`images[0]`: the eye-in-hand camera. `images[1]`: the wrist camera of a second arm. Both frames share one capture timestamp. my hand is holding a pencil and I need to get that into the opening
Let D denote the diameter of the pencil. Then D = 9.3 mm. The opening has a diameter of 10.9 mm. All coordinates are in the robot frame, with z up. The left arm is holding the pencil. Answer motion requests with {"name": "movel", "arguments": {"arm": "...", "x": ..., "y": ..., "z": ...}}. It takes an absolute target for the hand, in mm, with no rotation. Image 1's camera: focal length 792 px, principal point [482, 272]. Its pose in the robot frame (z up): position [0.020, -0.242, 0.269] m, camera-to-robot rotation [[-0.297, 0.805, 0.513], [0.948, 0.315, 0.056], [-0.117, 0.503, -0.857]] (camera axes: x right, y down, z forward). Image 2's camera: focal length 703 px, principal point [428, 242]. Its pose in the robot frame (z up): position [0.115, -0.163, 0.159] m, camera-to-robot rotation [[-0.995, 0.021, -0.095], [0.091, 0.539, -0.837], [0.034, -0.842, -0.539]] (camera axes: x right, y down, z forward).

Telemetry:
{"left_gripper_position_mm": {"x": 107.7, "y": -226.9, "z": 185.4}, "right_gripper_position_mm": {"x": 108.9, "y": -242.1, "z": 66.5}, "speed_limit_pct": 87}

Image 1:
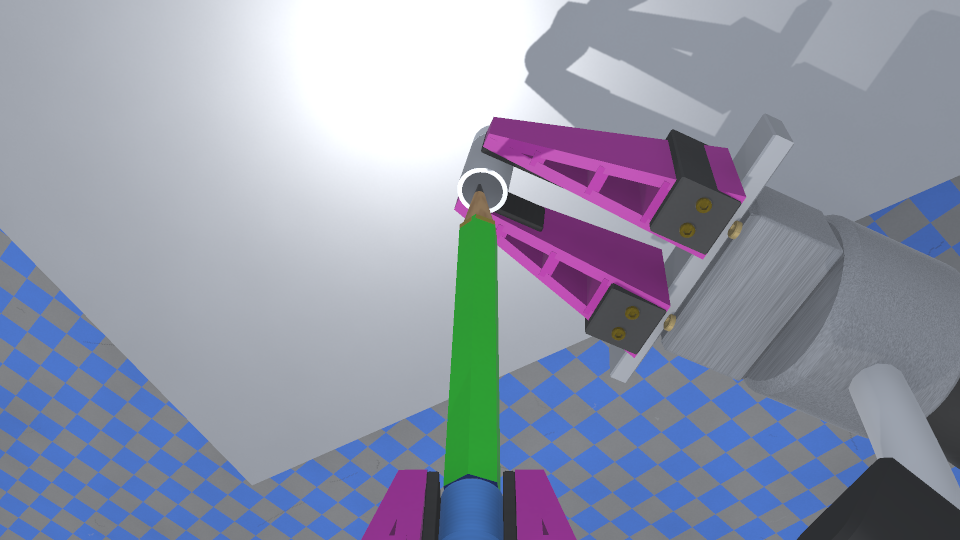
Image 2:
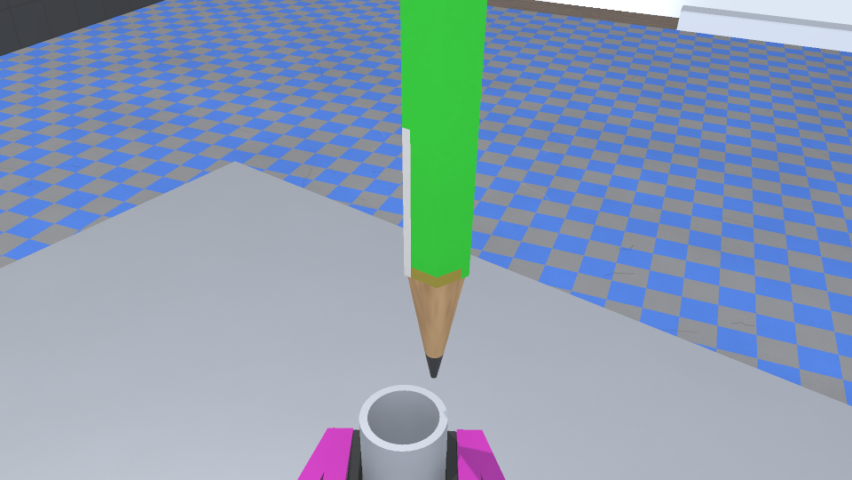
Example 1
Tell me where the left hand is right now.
{"x": 107.7, "y": -226.9, "z": 185.4}
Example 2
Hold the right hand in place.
{"name": "movel", "arguments": {"arm": "right", "x": 108.9, "y": -242.1, "z": 66.5}}
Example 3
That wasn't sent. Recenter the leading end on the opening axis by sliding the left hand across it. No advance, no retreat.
{"name": "movel", "arguments": {"arm": "left", "x": 112.3, "y": -225.6, "z": 185.3}}
